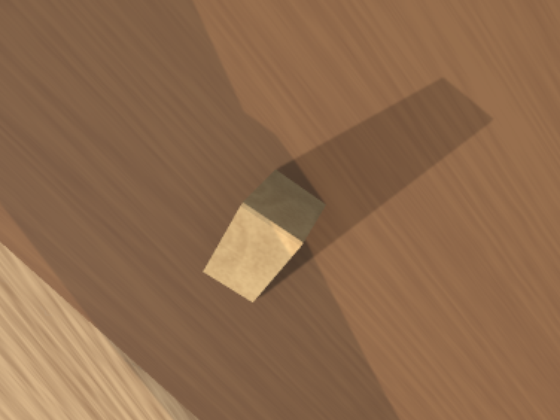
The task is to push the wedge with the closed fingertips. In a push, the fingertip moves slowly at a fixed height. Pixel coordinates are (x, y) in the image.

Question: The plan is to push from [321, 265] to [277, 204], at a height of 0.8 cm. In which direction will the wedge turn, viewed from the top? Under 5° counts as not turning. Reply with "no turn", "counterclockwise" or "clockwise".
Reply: counterclockwise
